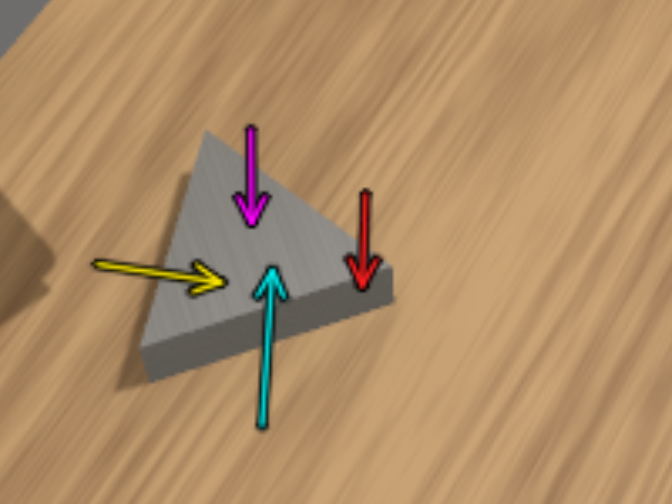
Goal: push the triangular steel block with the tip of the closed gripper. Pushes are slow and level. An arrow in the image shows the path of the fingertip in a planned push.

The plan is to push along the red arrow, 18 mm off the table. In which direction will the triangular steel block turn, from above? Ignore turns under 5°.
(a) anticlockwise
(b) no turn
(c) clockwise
c
